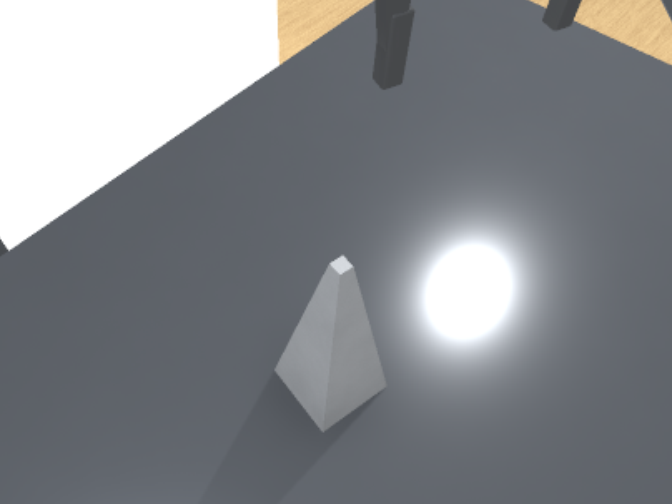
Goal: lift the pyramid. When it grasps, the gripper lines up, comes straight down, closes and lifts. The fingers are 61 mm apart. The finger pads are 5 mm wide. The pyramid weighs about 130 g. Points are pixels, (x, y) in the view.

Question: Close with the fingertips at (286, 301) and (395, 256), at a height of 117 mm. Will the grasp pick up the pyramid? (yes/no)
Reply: yes
